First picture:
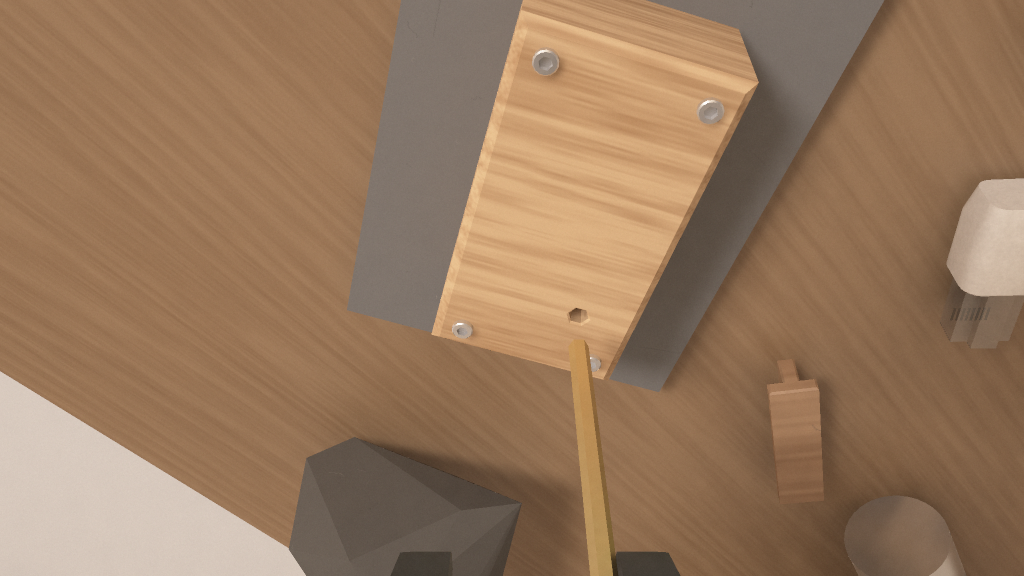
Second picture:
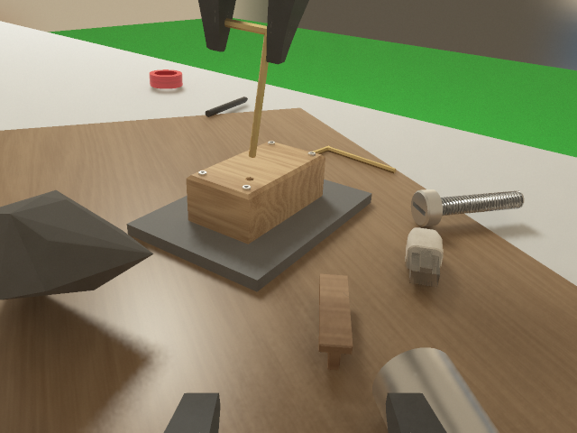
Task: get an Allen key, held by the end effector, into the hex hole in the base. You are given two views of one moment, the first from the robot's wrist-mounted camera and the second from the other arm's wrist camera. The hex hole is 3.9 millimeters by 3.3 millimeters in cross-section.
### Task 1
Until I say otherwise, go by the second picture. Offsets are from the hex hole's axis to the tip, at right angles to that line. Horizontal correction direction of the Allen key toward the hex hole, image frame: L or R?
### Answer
L
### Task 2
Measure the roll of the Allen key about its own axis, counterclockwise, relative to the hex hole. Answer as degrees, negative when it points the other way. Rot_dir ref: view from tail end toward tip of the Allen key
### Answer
15.3
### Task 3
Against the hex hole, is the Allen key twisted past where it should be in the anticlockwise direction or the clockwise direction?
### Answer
anticlockwise
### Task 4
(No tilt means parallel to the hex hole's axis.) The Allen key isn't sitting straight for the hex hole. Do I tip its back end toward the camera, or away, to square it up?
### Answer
Toward
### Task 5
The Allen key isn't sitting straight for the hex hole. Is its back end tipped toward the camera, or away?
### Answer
Away
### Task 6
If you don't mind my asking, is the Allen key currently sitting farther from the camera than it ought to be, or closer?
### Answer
farther
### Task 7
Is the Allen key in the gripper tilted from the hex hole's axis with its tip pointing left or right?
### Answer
left
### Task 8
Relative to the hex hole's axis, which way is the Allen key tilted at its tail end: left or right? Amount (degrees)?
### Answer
right, 6.5°
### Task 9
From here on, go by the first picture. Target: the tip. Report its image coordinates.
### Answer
(578, 345)
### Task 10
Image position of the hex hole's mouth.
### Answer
(578, 316)
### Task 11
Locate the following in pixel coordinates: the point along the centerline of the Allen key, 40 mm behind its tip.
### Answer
(599, 535)
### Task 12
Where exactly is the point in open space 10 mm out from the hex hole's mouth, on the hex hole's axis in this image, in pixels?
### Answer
(577, 353)
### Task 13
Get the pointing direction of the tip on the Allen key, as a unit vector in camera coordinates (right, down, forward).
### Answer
[0.00, -0.57, 0.82]
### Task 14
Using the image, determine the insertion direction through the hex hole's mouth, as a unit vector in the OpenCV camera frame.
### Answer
[0.09, -0.62, 0.78]
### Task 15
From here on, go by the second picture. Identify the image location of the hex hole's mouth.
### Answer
(249, 178)
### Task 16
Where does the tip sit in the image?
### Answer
(252, 156)
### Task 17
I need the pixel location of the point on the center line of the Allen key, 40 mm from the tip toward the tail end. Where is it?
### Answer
(263, 68)
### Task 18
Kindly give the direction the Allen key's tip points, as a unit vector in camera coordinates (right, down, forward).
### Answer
[-0.15, 0.89, 0.42]
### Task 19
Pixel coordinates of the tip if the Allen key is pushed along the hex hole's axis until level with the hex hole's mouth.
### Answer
(251, 177)
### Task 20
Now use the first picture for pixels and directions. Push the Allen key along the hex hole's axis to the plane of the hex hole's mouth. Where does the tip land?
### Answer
(579, 308)
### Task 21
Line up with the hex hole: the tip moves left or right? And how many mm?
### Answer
left, 0.2 mm
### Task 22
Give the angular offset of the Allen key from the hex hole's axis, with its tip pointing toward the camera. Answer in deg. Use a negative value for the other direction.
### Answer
-3.9
